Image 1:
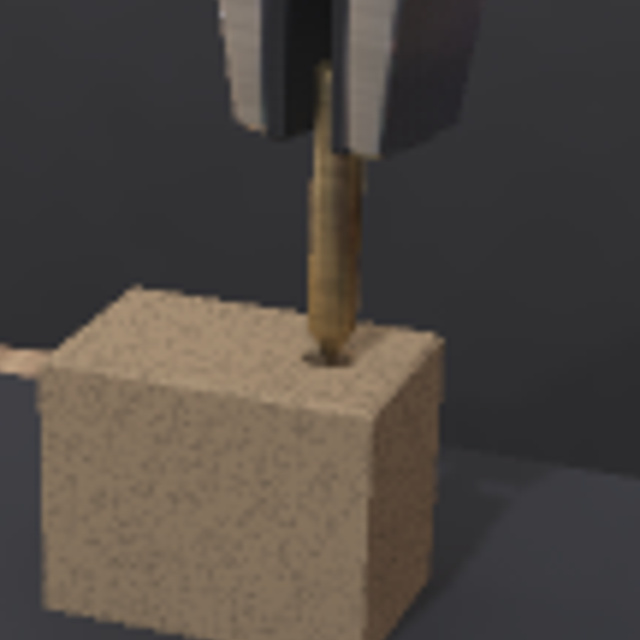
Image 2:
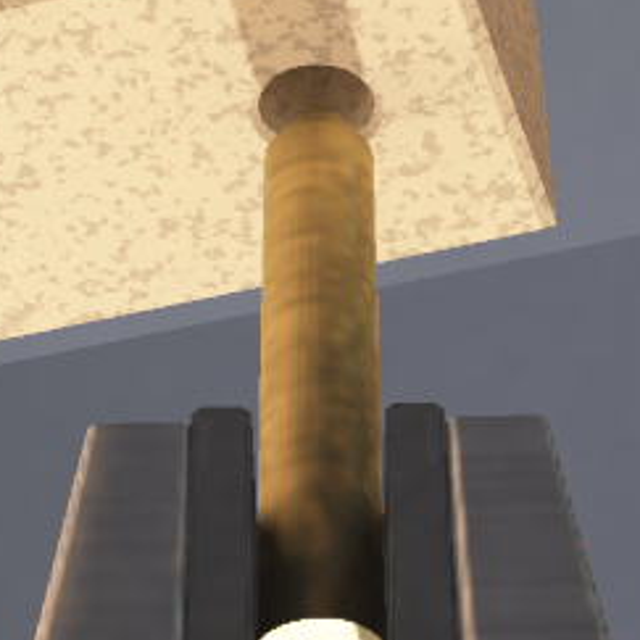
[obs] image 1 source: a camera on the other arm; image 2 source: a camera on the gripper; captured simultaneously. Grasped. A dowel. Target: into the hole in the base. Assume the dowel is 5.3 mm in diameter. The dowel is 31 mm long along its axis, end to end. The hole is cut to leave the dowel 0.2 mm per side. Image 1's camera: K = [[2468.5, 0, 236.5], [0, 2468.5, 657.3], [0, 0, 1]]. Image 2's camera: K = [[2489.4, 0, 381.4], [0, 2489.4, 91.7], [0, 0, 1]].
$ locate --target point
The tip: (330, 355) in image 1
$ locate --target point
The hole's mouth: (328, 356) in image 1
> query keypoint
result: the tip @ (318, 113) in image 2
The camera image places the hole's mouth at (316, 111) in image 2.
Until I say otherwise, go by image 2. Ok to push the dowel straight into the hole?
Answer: Yes. It's lined up and straight, so guide it straight in.
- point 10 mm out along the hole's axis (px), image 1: (331, 268)
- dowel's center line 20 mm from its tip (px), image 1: (338, 173)
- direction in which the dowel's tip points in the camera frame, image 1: [-0.03, 0.89, 0.46]
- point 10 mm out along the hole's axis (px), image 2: (318, 266)
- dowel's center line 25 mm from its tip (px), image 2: (320, 530)
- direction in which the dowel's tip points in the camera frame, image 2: [-0.02, -0.70, 0.71]
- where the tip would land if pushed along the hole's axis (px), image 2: (318, 110)
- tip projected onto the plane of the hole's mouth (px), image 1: (330, 356)
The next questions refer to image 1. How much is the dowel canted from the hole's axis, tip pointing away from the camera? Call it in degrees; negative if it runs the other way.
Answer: -2
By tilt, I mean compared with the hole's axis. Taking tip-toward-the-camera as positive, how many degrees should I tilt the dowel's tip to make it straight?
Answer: -2 degrees
